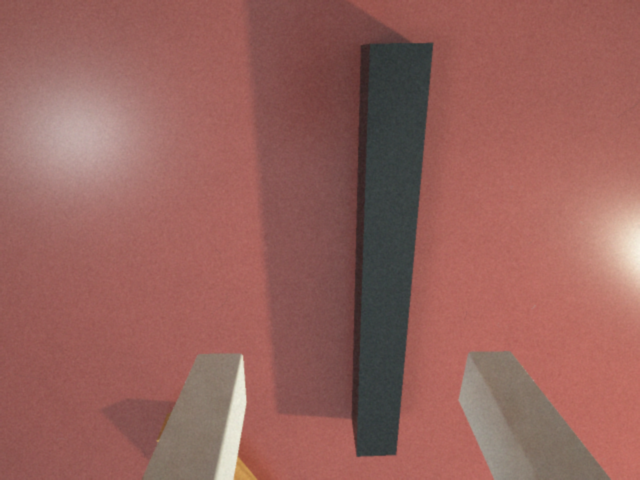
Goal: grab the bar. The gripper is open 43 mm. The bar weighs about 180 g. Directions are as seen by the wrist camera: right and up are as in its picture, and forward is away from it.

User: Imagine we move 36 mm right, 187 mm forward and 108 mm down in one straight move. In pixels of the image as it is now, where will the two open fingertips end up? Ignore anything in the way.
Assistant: (353, 448) and (419, 447)

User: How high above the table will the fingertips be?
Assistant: 31 mm

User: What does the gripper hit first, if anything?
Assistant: Nothing

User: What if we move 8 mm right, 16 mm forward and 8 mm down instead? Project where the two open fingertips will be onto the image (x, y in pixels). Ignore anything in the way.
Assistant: (291, 390) and (473, 388)

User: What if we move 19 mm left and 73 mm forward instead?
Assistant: (230, 312) and (345, 312)

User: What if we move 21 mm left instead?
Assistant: (135, 379) and (356, 377)

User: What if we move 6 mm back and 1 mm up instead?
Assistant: (238, 384) and (475, 381)
